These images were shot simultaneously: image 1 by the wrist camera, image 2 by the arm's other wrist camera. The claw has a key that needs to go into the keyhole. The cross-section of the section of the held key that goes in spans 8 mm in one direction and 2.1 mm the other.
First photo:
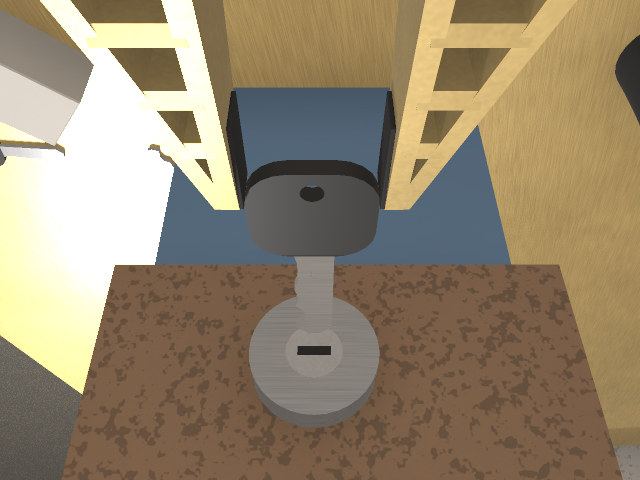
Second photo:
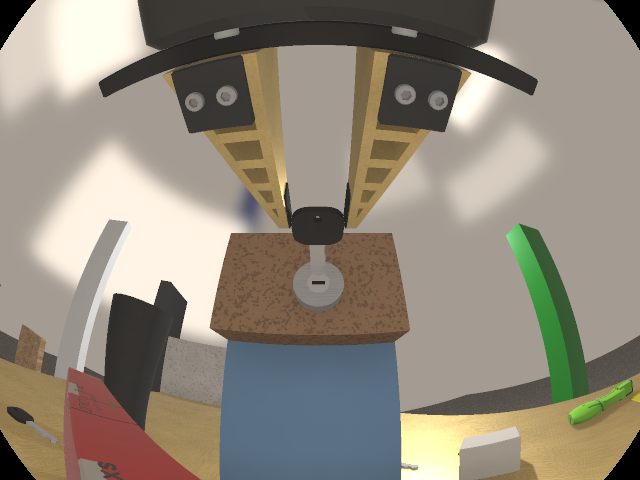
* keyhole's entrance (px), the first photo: [314, 350]
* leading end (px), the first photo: [313, 329]
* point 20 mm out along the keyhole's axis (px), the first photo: [313, 310]
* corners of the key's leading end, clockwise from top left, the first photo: [308, 324], [319, 324], [319, 333], [308, 333]
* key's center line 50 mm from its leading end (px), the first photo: [312, 182]
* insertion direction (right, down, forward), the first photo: [0.00, 0.59, 0.81]
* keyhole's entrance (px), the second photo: [318, 282]
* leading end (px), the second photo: [318, 274]
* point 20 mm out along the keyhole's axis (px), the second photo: [318, 266]
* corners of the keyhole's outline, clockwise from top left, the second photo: [311, 280], [325, 280], [325, 284], [311, 284]
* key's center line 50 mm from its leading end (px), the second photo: [317, 215]
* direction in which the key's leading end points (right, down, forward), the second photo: [0.00, 0.59, 0.81]
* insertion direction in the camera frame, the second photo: [0.00, 0.59, 0.81]
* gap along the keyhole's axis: 11.3 mm
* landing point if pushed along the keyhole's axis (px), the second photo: [318, 282]
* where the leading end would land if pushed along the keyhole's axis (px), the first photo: [314, 350]

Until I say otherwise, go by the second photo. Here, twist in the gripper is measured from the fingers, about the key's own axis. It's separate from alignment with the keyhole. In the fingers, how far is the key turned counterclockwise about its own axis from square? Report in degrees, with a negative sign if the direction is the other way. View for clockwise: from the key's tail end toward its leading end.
0

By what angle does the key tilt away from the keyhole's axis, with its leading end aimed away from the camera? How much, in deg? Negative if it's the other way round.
0

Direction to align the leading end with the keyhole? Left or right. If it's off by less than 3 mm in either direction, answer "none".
none
